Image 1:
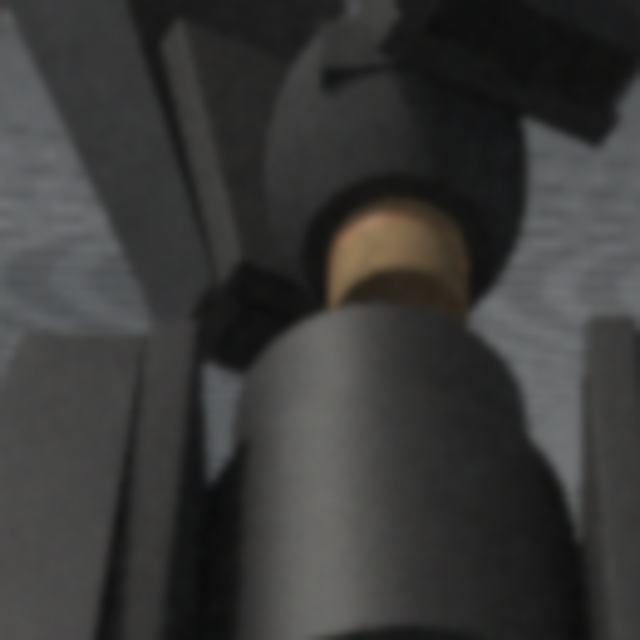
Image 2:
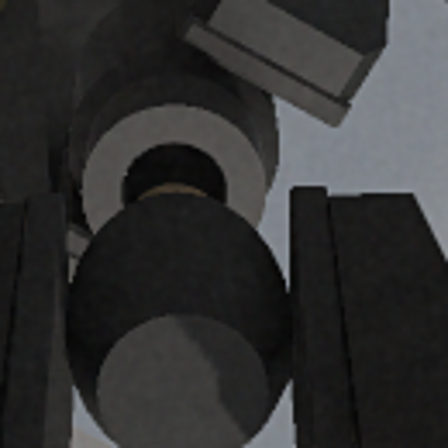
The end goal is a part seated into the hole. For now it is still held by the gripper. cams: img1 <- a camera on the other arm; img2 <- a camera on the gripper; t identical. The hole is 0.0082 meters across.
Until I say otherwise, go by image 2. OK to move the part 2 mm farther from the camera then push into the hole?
Yes. It's already straight, so go ahead.
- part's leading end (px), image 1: [399, 324]
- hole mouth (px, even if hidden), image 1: [380, 430]
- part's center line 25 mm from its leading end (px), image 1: [396, 102]
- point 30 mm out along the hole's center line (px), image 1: [365, 142]
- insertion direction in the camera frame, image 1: [0.03, 0.53, -0.85]
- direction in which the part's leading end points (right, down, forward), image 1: [0.00, 0.54, -0.84]
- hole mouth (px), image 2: [174, 192]
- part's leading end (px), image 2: [173, 229]
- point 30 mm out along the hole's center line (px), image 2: [174, 360]
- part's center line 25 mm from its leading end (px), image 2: [181, 374]
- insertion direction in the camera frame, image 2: [0.02, -0.38, 0.92]
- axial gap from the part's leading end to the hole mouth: 11 mm
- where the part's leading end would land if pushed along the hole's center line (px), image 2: [173, 174]
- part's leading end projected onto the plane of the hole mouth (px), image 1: [407, 443]
